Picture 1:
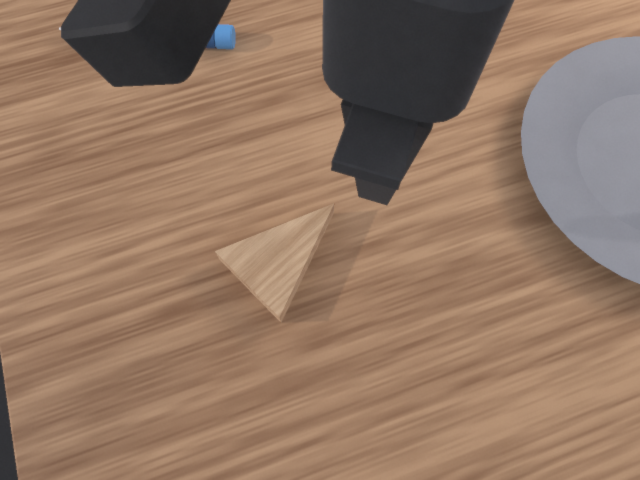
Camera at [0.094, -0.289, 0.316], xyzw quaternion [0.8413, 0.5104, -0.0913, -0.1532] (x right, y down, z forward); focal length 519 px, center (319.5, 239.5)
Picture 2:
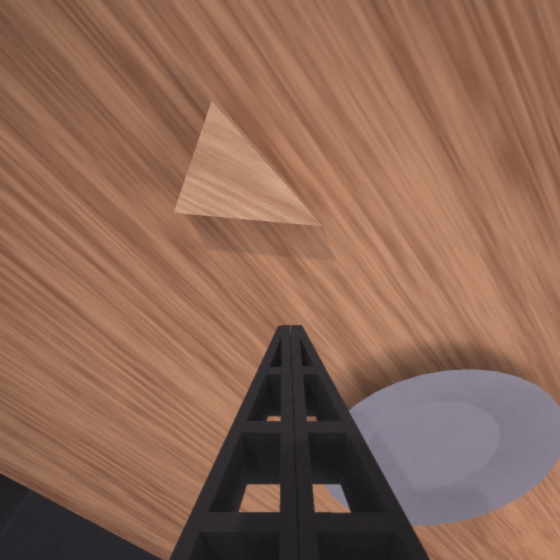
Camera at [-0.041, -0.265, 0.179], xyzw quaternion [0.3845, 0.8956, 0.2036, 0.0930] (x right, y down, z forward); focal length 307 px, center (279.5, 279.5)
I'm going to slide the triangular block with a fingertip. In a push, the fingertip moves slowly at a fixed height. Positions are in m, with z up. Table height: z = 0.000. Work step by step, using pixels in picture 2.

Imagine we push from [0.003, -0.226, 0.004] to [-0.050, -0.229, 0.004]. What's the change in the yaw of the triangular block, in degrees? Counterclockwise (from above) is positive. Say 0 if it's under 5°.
Center of mass: [239, 181]
Path: [280, 240] to [342, 168]
Looking along the push, its line passes 0.039 m right of the center of mass.
Pushing on the right turns it counterclockwise.
Answer: 35
